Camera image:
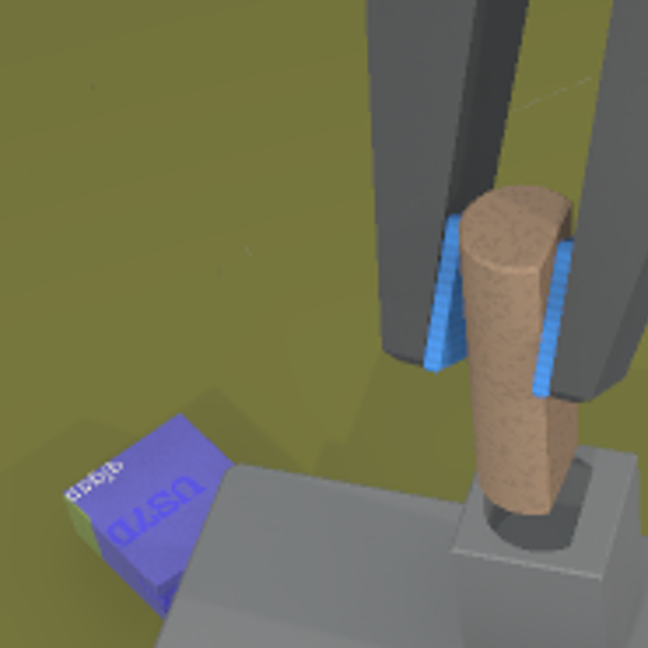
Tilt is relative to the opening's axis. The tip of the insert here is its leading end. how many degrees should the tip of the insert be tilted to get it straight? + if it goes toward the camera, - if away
-3.9°
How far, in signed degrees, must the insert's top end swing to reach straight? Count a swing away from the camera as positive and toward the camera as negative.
-3.9°
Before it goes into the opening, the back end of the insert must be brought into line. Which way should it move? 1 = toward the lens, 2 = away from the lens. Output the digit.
1
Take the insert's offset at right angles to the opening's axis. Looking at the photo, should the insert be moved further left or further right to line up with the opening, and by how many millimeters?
Further right, 1 mm
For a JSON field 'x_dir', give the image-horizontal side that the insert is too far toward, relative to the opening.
left
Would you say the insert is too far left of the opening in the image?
Yes
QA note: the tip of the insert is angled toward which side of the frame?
Left
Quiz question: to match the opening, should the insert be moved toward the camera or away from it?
Away from it
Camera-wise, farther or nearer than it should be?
Nearer
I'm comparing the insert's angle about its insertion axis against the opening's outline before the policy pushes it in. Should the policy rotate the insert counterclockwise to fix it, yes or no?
Yes.
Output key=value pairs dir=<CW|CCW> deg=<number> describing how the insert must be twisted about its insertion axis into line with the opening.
dir=CCW deg=4.1
